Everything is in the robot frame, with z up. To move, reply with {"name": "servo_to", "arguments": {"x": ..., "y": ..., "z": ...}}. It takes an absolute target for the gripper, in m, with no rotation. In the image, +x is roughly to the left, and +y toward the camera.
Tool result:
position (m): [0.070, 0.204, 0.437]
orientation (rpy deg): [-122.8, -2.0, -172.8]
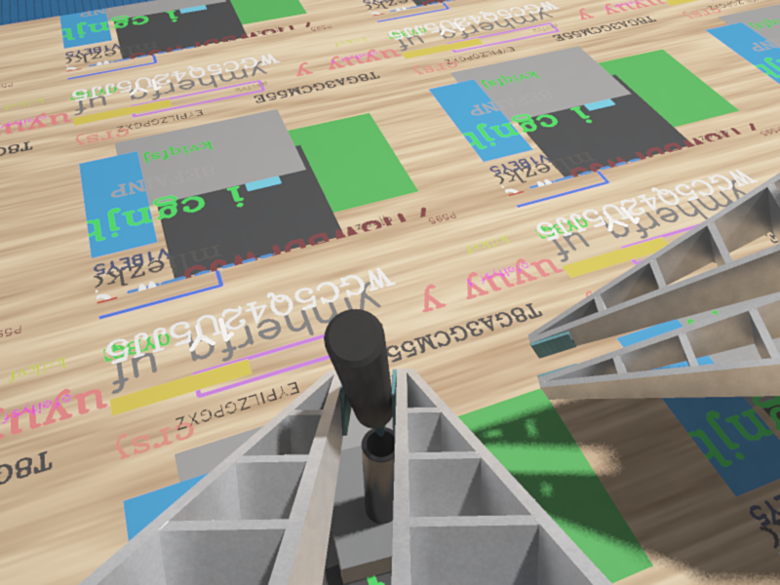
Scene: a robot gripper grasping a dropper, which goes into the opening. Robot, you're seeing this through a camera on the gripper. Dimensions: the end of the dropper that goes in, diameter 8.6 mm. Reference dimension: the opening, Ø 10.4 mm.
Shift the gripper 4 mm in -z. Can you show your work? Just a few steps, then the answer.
Now at [0.070, 0.204, 0.437]
Move by [0.000, 0.000, -0.004]
x: 0.070 + 0.000 = 0.070
y: 0.204 + 0.000 = 0.204
z: 0.437 - 0.004 = 0.433
Final answer: {"name": "servo_to", "arguments": {"x": 0.070, "y": 0.204, "z": 0.433}}
